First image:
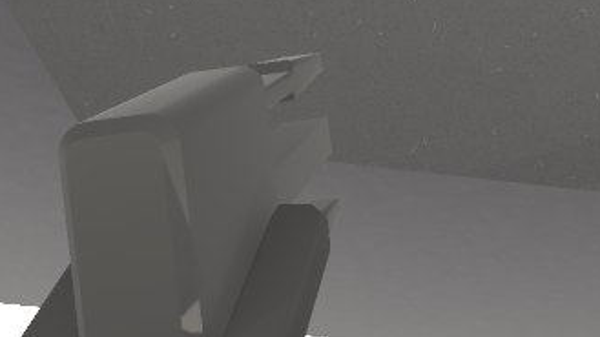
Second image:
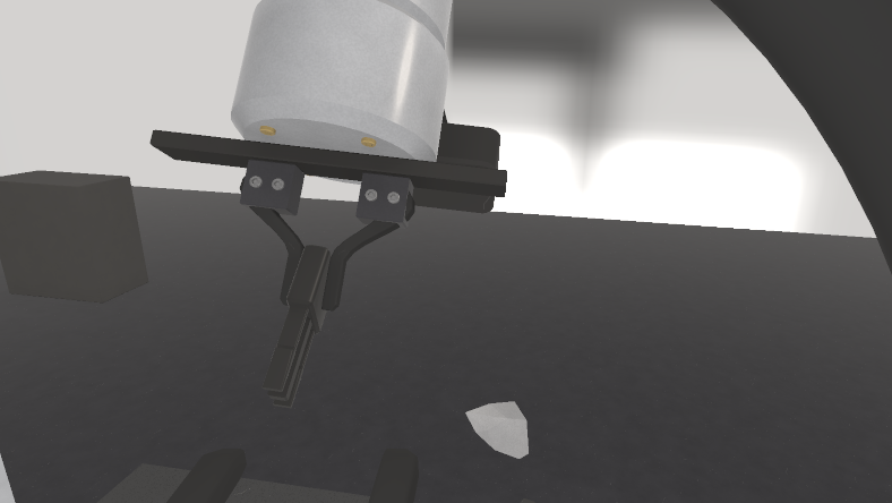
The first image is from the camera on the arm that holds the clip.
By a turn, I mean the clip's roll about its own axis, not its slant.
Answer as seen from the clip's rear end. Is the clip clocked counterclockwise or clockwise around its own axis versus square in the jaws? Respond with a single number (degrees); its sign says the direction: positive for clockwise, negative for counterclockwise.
-8
